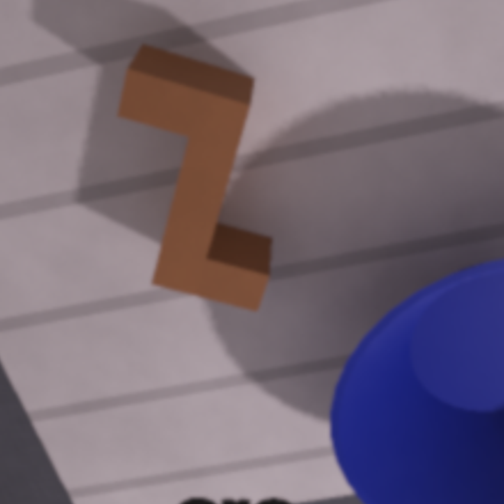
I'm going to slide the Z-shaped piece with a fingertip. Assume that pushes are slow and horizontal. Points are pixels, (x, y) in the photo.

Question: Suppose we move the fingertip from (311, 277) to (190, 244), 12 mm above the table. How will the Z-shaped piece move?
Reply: It slides, and turns clockwise by about 30° (seen from above).
